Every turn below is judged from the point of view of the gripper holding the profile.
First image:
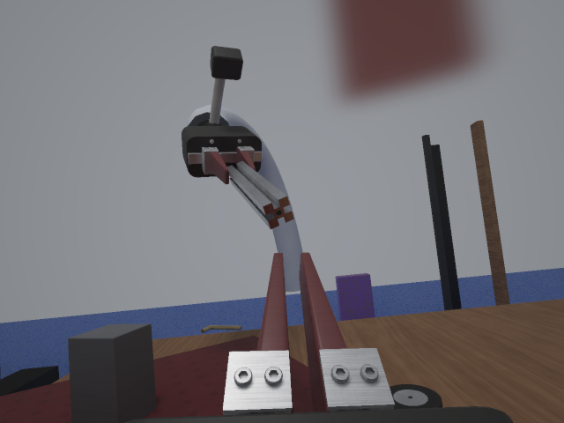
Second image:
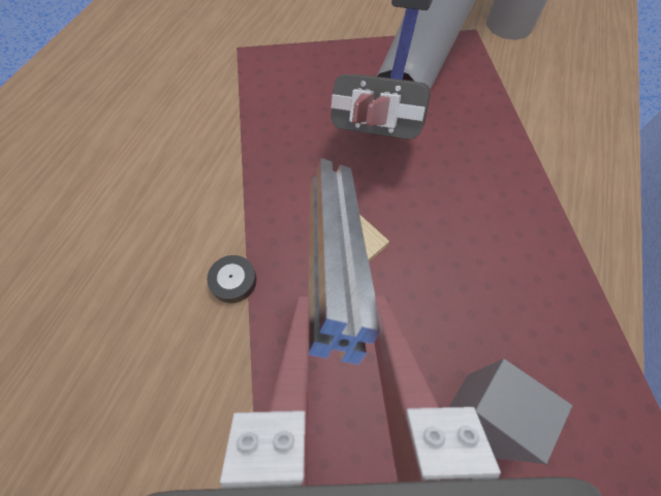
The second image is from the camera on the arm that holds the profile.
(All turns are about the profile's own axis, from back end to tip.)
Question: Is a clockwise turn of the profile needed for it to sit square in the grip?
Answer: No

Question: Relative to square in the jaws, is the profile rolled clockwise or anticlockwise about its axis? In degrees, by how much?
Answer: Clockwise, 19.1 deg
